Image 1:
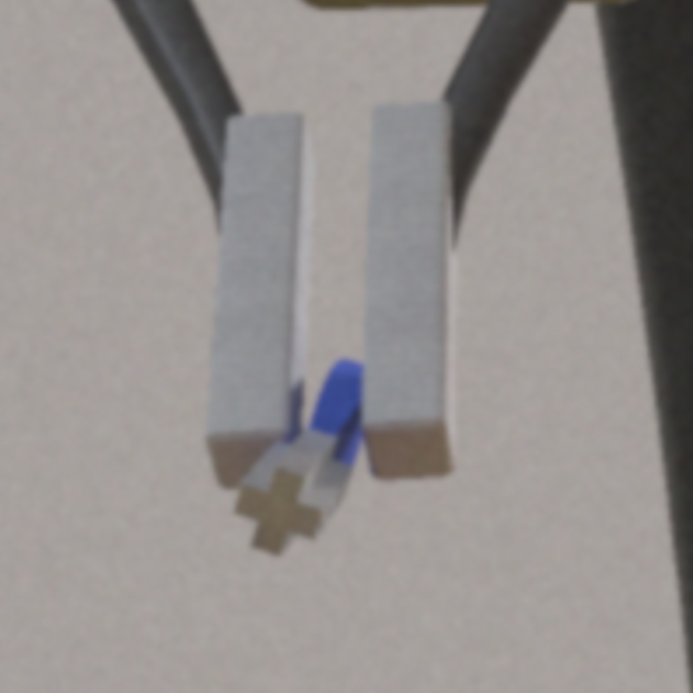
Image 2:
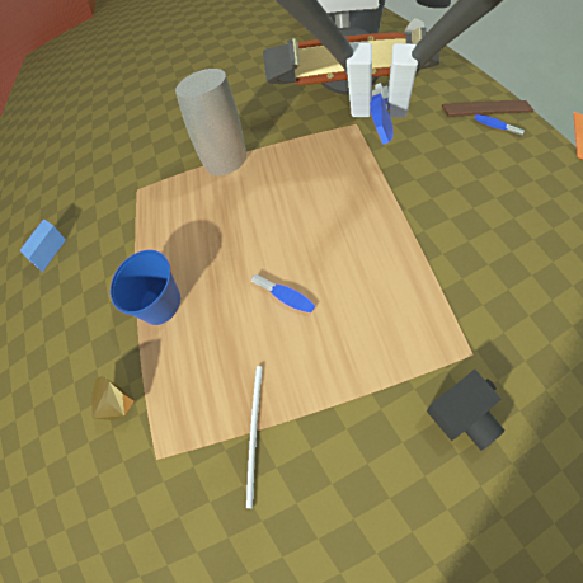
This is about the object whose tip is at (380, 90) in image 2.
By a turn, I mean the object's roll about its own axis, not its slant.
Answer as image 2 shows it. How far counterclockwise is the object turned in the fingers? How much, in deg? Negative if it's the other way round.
22
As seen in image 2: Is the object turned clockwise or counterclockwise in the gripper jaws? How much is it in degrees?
22 deg counterclockwise
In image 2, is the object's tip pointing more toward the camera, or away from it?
Away
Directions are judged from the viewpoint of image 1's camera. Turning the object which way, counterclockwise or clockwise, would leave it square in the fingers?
Counterclockwise
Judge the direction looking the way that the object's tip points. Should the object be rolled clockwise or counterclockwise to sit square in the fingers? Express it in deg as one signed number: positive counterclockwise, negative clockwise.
-22
